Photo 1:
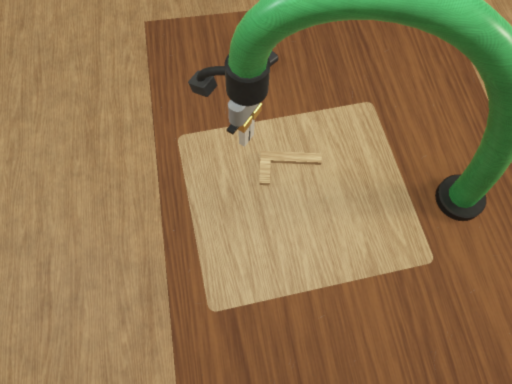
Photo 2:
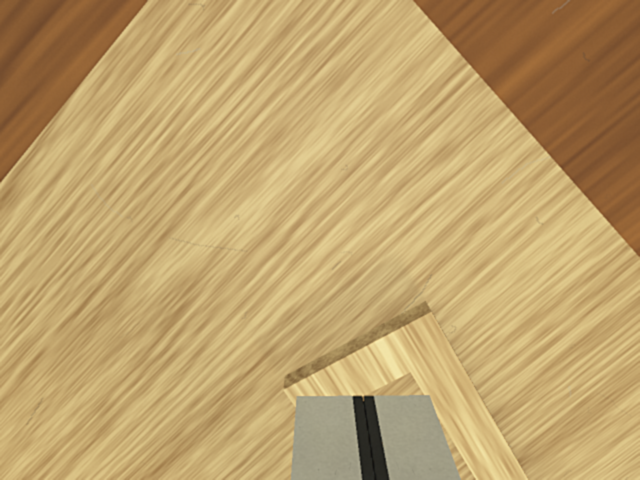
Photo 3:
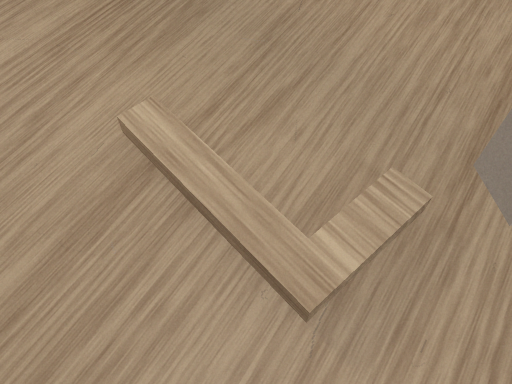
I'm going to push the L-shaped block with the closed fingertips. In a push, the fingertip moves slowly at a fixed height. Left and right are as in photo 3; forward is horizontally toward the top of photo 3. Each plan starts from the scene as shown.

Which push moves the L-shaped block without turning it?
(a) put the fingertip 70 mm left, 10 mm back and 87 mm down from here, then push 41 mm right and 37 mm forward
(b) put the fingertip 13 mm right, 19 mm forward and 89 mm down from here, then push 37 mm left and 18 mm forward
(b)
